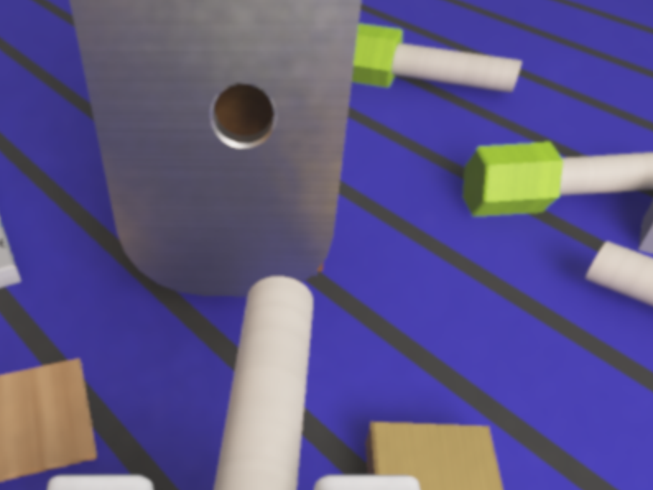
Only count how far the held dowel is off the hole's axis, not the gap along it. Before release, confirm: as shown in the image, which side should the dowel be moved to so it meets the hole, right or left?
Left

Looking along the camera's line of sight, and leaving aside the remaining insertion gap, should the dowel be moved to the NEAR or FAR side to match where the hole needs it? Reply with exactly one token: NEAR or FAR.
NEAR

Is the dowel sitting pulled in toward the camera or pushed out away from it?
Pushed out away from the camera, 8.5 mm.

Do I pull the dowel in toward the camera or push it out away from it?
Pull it in toward the camera, 8.5 mm.

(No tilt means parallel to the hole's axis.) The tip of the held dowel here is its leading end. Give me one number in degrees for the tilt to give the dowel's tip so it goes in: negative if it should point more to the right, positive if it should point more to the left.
+4°

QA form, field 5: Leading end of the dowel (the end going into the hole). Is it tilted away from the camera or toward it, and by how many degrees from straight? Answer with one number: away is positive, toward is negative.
-2°

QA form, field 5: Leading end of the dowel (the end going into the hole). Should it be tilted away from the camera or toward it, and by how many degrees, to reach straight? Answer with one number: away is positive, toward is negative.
2°

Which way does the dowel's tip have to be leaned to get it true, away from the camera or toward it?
Away
